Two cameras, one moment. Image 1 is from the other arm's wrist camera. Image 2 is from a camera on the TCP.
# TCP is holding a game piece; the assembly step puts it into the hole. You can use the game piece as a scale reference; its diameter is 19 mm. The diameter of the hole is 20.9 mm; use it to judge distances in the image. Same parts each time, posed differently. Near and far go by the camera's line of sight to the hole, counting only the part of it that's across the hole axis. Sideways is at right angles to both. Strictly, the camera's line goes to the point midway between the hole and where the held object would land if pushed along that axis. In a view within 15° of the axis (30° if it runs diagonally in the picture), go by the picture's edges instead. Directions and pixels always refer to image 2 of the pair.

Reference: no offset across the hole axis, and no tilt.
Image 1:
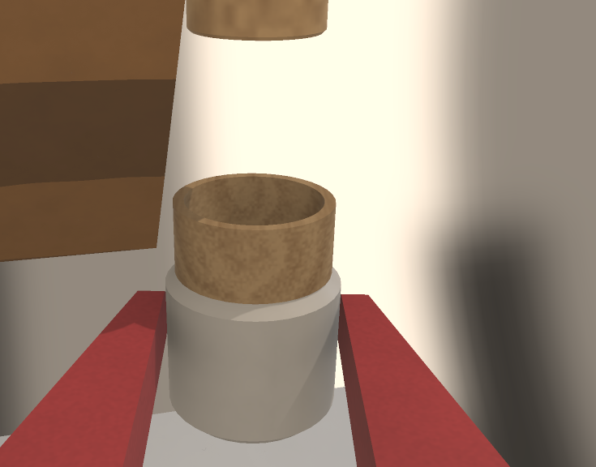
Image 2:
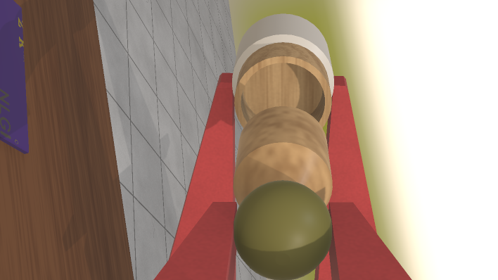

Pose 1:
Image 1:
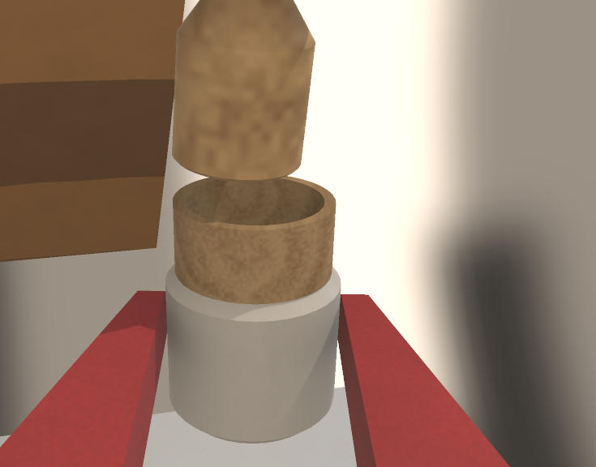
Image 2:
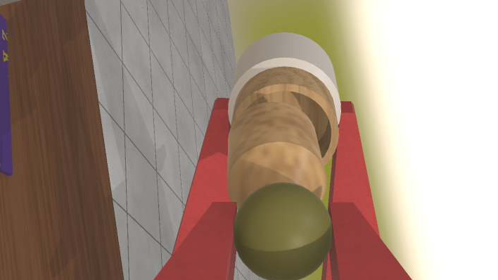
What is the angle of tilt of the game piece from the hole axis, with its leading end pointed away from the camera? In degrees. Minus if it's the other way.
-3
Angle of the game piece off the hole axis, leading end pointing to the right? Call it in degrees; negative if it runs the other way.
-4
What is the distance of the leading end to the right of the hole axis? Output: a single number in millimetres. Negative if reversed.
-2.7
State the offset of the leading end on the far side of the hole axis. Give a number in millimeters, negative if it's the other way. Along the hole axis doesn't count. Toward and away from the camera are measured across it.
-1.2
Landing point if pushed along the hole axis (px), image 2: (272, 129)

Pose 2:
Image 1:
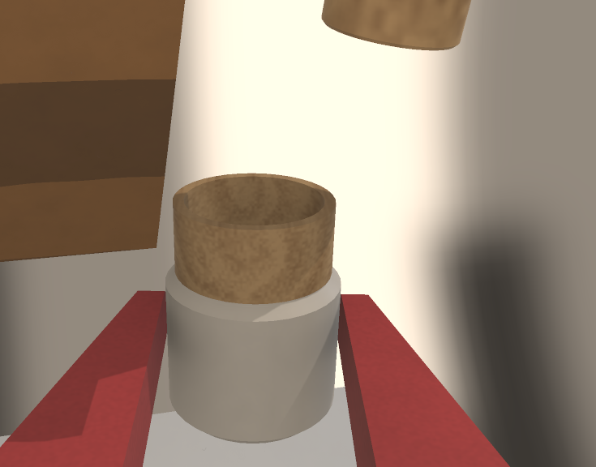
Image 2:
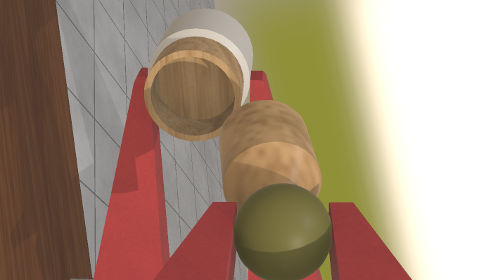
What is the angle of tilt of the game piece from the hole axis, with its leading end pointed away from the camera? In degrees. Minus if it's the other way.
-3
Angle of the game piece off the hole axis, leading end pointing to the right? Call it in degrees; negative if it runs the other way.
-8
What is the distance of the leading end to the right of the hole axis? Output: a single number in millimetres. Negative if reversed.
17.6
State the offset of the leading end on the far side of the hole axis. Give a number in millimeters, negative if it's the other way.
-4.0
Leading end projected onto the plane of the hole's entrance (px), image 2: (265, 96)

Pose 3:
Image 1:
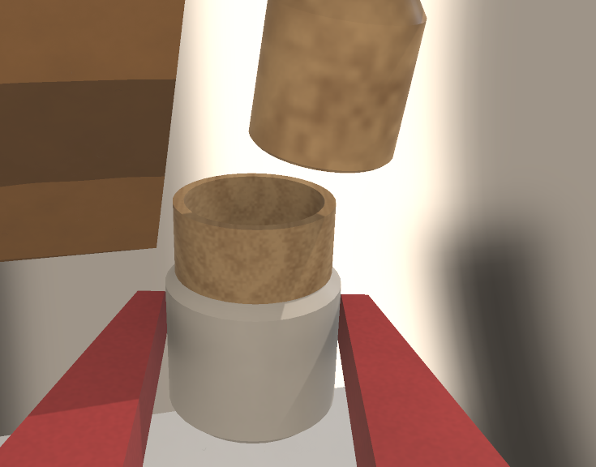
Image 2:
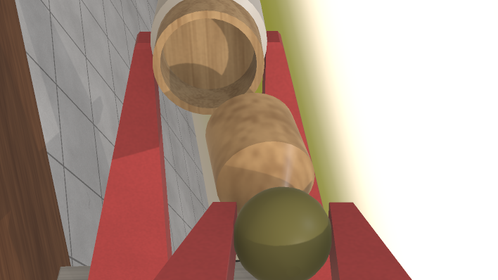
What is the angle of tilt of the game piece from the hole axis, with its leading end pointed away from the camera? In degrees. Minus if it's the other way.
-6
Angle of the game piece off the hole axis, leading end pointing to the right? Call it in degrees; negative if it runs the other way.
-7
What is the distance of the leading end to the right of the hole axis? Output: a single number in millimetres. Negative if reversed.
8.1
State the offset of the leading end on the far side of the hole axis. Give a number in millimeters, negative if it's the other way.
10.3
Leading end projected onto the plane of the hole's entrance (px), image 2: (247, 106)

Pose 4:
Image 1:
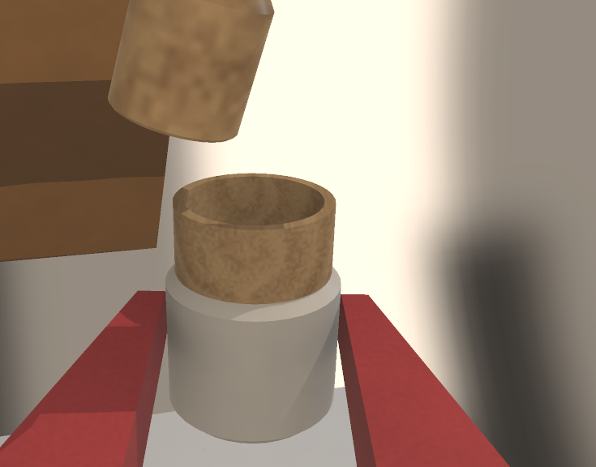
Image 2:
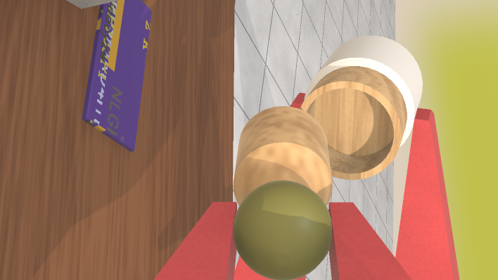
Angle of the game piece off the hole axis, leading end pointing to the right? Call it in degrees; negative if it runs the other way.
-15
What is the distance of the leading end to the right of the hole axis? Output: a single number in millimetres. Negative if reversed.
-10.6
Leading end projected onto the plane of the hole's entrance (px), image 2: (297, 125)
